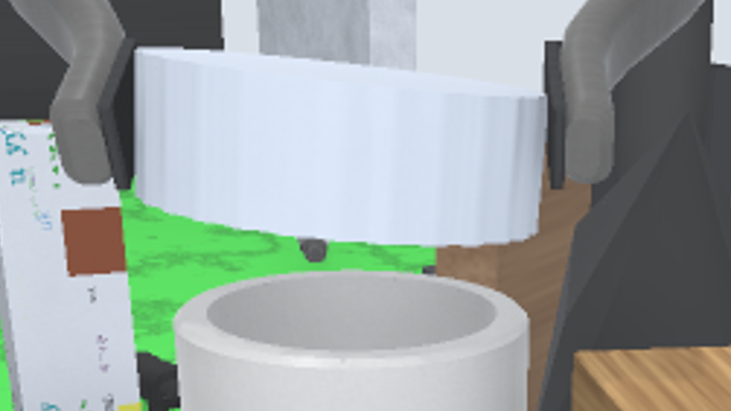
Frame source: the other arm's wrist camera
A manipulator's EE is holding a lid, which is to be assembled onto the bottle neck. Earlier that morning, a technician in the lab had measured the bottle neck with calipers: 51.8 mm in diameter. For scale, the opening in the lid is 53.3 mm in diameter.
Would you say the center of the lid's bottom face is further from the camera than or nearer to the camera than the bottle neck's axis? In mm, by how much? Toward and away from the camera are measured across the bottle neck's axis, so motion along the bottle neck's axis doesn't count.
Further, 2.2 mm

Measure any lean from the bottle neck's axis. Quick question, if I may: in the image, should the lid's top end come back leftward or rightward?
It should come back 5° leftward.

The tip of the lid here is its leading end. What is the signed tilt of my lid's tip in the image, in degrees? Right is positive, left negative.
-5°

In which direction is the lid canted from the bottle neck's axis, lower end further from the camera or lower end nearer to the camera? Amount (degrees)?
Nearer, 3°

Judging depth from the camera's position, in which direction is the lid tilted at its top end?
Away from the camera's position
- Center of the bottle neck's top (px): (354, 309)
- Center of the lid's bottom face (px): (342, 209)
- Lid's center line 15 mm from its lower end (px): (347, 102)
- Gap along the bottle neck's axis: 14.3 mm
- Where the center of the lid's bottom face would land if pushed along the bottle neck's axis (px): (345, 305)
